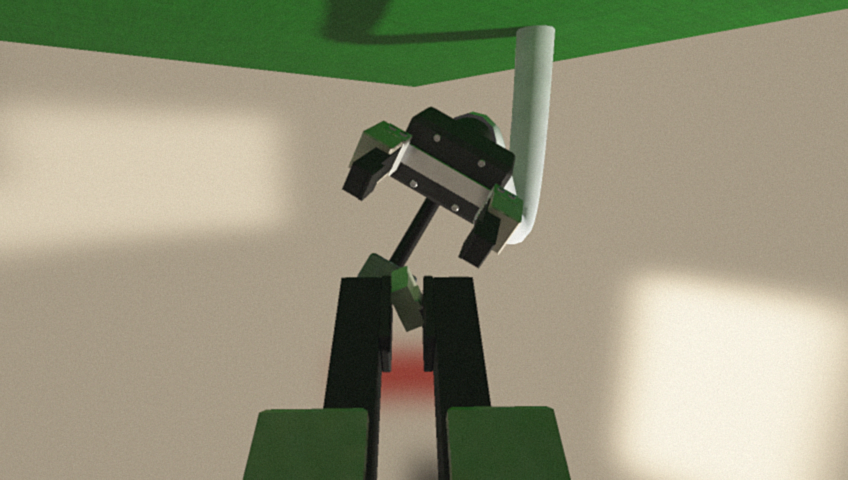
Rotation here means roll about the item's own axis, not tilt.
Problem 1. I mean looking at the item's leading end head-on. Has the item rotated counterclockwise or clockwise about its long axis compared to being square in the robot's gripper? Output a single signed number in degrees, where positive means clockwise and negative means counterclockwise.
23

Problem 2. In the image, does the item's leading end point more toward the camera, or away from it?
Away

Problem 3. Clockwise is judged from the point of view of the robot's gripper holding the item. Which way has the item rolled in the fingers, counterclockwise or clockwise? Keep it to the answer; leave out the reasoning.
Counterclockwise

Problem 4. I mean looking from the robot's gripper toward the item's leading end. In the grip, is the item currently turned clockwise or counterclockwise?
Counterclockwise

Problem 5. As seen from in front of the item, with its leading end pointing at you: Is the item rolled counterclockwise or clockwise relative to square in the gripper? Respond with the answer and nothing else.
Clockwise
